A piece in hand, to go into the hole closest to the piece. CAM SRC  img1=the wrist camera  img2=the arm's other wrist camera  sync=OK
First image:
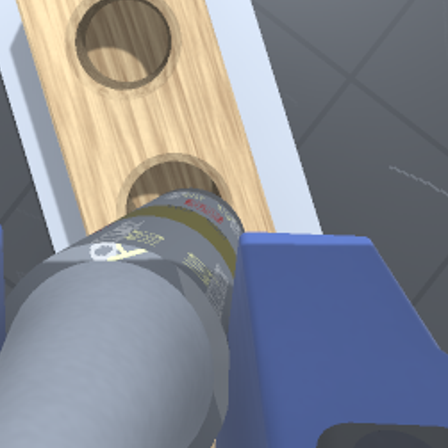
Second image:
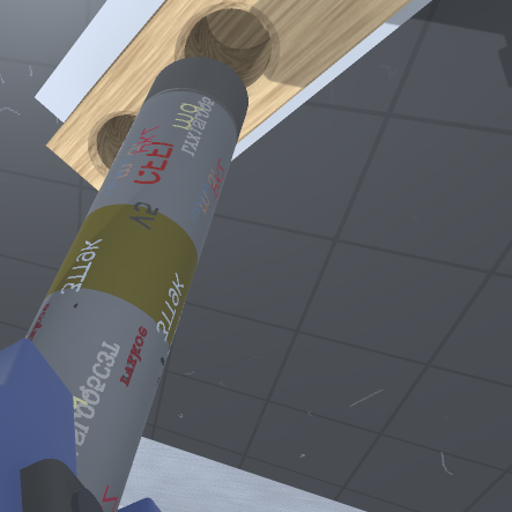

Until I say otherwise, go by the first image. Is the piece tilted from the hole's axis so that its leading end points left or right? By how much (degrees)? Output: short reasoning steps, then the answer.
Leading end at [190, 244]
50 mm back along its center line: [153, 299]
If it were straight, that would be at [214, 361]
The difference has a component of 60.6 px left
At about 9.78 px/mm, that's 60.6 / 9.78 = 6.2 mm
Its back end leans asin(6.2 / 50) = 7° that way, so its leading end points right
Final answer: right, 7°
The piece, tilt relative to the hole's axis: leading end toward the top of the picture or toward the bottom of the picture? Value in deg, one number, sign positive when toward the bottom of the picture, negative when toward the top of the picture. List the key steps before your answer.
Leading end at [190, 244]
50 mm back along its center line: [153, 299]
If it were straight, that would be at [214, 361]
The difference has a component of 58.5 px toward the top of the picture
At about 9.77 px/mm, that's 58.5 / 9.77 = 6.0 mm
Its back end leans asin(6.0 / 50) = 7° that way, so its leading end points toward the bottom of the picture
Final answer: 7
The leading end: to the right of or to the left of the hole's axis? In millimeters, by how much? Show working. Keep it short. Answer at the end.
Leading end at [190, 244], hole at [174, 211]
Gap along the axis ≈ 25.8 mm
Pushed straight in, it lands at [183, 211]
Its miss has a component of 9.0 px right
Scale that way ≈ 5.35 px/mm
Offset = 9.0 / 5.35 = 1.7 mm
Final answer: right, 1.7 mm
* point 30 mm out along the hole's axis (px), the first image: [180, 250]
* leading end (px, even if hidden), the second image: [199, 98]
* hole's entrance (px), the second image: [225, 55]
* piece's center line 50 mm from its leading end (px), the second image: [113, 305]
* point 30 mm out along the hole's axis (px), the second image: [198, 116]
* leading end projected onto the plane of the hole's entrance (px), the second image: [221, 48]
